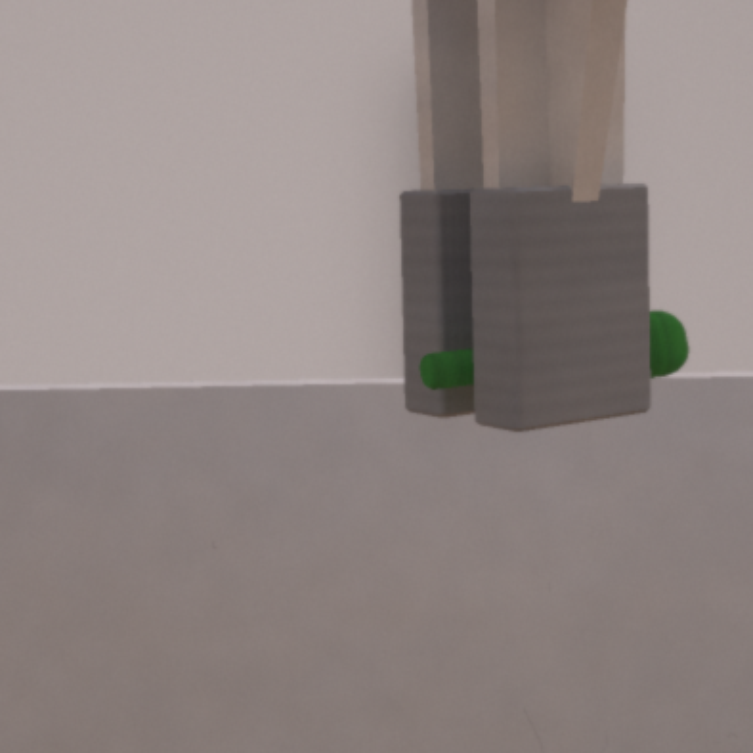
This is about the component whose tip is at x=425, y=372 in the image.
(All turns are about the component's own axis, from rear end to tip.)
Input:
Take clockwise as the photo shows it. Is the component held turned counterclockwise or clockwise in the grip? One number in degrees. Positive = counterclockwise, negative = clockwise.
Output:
+13
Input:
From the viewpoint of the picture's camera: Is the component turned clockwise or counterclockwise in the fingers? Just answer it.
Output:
Counterclockwise
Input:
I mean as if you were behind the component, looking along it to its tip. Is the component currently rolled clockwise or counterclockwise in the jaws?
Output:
Clockwise
